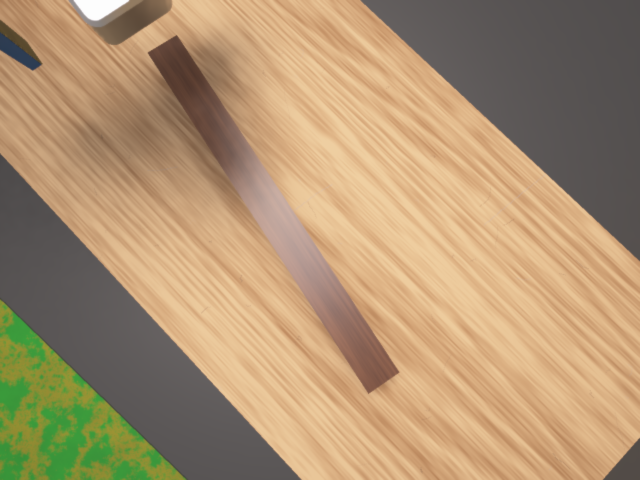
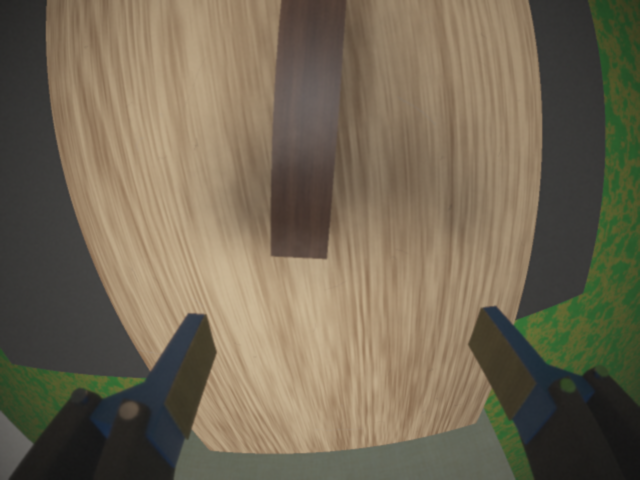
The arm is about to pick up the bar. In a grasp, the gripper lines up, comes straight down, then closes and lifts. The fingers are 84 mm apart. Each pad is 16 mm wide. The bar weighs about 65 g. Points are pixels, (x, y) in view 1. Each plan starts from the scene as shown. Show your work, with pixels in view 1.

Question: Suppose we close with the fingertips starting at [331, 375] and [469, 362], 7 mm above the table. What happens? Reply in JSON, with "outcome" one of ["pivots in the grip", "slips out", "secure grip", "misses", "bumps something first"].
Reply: Way in: clear.
The fingers overlap it by 14 mm from their tips.
They meet a corner or a slope.
That's too steep for friction to hold.
Answer: {"outcome": "slips out"}

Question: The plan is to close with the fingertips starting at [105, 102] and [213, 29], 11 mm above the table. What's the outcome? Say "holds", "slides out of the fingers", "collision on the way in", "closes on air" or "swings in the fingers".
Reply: Way in: clear.
The fingers overlap it by 10 mm from their tips.
Width at the pads: 21 mm
Once gripped, the pads press on it head-on.
Weight: about 65 g
Center of mass: [270, 208], 118 mm horizontally from the middle of where it's gripped
The pads can hold that.
Answer: holds

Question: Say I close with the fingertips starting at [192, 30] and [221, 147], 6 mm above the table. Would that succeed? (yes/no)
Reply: Way in: a finger hits the bar at [228, 137].
Answer: no
